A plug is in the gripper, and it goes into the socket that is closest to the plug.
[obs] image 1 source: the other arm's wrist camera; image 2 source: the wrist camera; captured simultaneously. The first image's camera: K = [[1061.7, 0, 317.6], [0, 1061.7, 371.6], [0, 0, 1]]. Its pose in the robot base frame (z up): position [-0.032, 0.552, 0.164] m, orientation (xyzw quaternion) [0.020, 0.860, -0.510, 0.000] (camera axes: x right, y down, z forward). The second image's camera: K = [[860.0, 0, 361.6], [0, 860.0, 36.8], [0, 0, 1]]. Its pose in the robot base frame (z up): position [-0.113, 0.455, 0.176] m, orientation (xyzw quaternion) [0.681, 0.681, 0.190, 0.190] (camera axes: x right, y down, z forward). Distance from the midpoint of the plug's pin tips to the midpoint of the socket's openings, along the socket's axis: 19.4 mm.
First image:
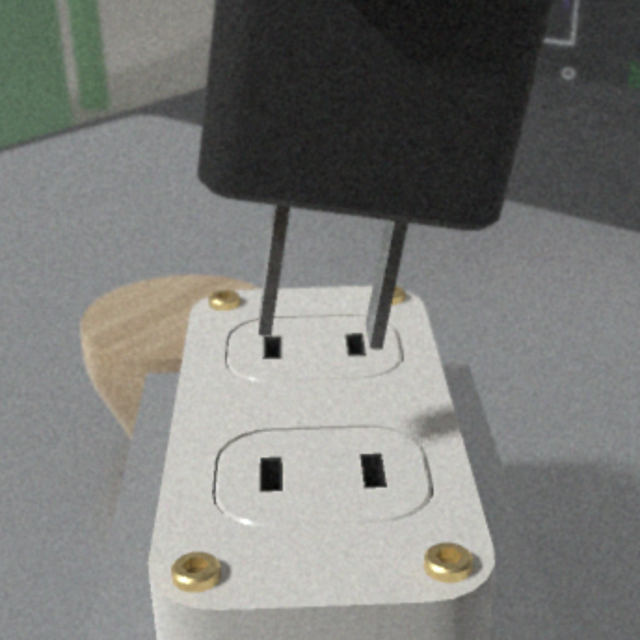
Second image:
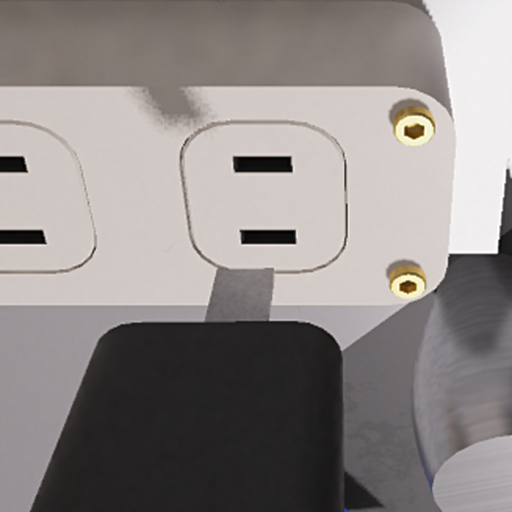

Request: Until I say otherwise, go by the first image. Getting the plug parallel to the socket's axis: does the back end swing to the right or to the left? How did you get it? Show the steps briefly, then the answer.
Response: Tip at (319, 332)
30 mm back along its center line: (364, 72)
If it were straight, that would be at (313, 68)
The difference has a component of 50.5 px to the right
At about 9.81 px/mm, that's 50.5 / 9.81 = 5.1 mm
Its back end leans asin(5.1 / 30) = 10° that way, so its tip points to the left
So: Left
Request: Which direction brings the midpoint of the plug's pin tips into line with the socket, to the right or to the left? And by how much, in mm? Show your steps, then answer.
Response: Tip at (319, 332), socket at (322, 472)
Gap along the axis ≈ 19.4 mm
Pushed straight in, it lands at (322, 472)
Its miss has a component of 0.2 px to the right
Scale that way ≈ 8.05 px/mm
Offset = 0.2 / 8.05 = 0.0 mm
So: 0.0 mm
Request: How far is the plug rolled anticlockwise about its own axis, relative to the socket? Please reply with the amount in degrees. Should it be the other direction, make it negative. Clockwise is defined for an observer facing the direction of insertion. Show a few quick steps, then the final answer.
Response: Across its tip, its midline runs from (258, 324) to (379, 339)
Matched to the socket, that would run from (258, 324) to (379, 339)
So it's rolled about 0°
So: 0
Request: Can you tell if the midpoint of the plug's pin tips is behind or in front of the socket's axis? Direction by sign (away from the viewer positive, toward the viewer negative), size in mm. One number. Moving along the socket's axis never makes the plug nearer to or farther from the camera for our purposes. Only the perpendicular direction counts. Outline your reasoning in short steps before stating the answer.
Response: The first image: tip at (319, 332), socket at (322, 472)
The second image: tip at (249, 318), socket at (265, 201)
Let g be the gap along the axis, d the offset away from the first image's camera, and s the offset to the right in the first image
s ≈ 0.0 mm
In the first image it looks 16.1 mm out along the axis: 0.83 g + 0.56 d = 16.1
In the second image it looks 0.0 mm across the axis (right is positive): -0.99 d - 0.14 s = 0.0
Solving: g = 19.4 mm, d = 0.0 mm
So: 0.0
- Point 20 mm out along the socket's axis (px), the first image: (318, 327)
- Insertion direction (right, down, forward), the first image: [0.02, 0.88, 0.48]
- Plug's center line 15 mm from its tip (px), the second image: (231, 421)
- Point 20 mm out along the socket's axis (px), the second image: (248, 322)
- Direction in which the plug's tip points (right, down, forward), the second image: [-0.01, -0.36, 0.93]
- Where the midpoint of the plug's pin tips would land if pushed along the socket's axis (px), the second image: (265, 201)
